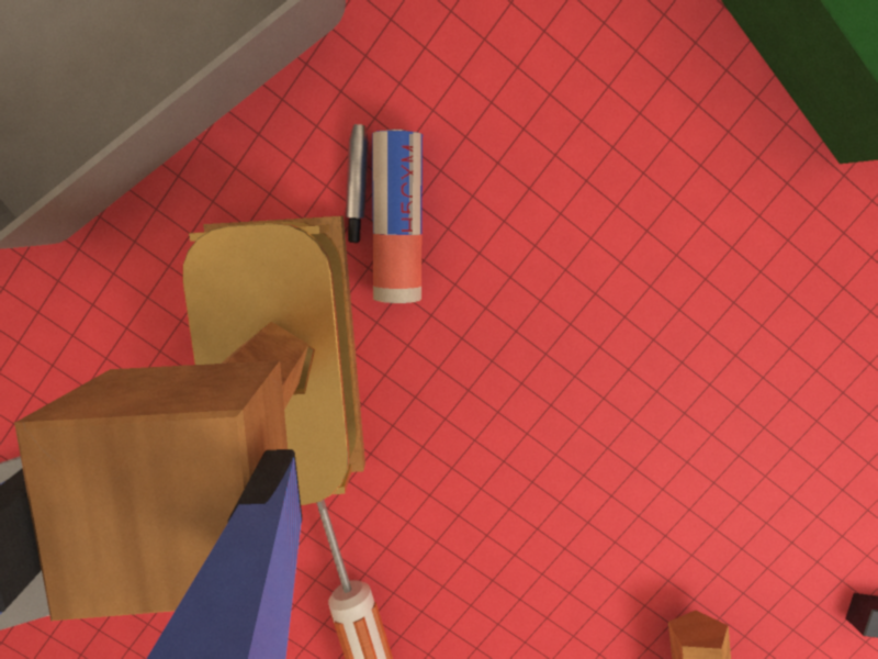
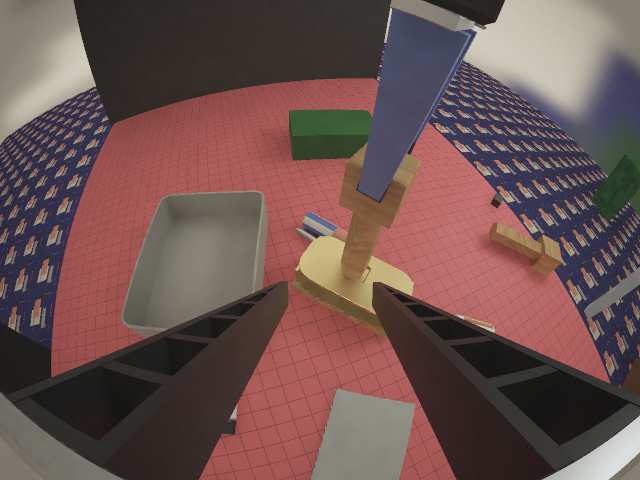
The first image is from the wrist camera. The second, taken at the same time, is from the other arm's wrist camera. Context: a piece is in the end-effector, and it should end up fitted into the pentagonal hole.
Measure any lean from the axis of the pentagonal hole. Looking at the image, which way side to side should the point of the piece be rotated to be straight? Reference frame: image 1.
Right
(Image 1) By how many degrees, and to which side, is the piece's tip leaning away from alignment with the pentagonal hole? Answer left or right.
3.6 degrees, left
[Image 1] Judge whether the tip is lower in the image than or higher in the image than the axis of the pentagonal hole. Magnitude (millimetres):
3.1 mm higher
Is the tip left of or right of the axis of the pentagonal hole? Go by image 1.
Left
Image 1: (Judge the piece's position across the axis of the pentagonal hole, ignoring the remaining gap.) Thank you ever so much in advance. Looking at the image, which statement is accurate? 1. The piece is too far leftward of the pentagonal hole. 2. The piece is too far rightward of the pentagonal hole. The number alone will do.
1
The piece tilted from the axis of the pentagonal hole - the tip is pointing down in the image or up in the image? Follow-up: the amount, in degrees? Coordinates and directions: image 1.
0.3° down
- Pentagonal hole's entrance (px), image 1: [277, 363]
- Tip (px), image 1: [274, 357]
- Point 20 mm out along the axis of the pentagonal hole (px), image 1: [264, 378]
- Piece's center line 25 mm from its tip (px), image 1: [260, 373]
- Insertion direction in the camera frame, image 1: [-0.01, -0.20, 0.98]
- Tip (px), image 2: [353, 268]
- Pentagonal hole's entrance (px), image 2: [355, 269]
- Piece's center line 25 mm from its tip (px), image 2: [358, 253]
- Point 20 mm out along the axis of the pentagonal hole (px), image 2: [359, 258]
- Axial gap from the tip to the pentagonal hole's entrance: 1.0 mm
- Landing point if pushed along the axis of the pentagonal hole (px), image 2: [352, 268]
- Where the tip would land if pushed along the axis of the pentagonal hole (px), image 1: [275, 356]
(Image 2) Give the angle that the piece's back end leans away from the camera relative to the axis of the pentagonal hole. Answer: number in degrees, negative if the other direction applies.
3.6
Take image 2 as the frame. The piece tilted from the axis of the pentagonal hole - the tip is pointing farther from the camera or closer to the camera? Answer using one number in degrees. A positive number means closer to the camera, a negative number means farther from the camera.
3.6
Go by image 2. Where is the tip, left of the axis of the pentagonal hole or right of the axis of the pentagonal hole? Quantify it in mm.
3.2 mm left
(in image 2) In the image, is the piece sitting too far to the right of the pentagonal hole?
No
